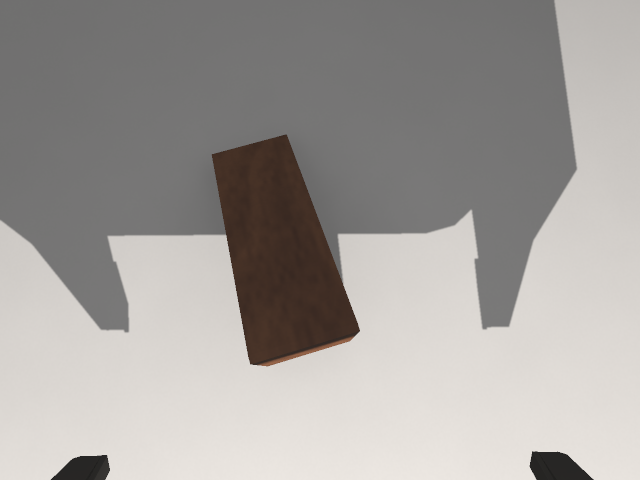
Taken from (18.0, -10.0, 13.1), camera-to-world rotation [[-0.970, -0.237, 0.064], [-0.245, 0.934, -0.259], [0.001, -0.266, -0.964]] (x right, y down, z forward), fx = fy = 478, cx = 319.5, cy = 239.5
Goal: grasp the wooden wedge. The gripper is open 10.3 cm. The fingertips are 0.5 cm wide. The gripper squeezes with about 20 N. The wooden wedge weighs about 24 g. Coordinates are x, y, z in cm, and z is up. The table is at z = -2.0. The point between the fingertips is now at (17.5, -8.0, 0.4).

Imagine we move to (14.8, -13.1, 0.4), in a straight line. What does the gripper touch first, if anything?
The wooden wedge

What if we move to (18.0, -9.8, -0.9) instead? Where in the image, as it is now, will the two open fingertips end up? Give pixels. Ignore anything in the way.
(133, 378) and (500, 375)

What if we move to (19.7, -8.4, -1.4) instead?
(67, 412) and (426, 409)

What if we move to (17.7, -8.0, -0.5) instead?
(115, 453) and (506, 449)
